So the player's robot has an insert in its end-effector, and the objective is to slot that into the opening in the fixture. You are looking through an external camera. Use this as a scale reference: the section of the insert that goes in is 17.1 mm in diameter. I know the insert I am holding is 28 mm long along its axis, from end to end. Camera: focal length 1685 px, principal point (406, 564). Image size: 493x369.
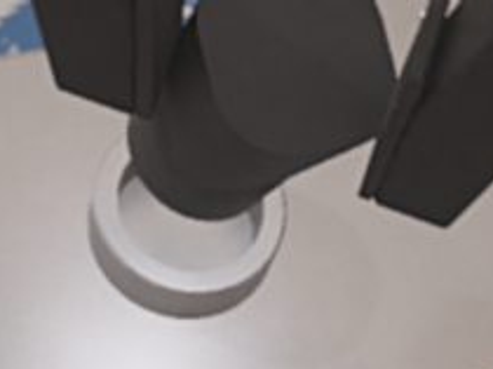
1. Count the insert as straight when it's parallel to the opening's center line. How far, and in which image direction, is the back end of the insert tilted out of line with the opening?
13° to the right

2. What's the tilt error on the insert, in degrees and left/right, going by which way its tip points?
13° left

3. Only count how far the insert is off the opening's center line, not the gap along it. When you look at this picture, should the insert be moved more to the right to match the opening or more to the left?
right

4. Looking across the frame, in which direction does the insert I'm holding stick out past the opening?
To the left.

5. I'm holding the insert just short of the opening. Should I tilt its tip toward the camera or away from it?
Toward the camera.

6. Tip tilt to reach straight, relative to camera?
3° toward the camera.

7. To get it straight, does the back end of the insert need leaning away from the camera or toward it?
Away from the camera

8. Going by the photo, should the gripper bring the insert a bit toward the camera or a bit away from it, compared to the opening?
A bit toward the camera, 0.6 mm.

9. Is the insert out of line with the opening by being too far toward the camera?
No

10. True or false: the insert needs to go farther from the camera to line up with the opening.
False
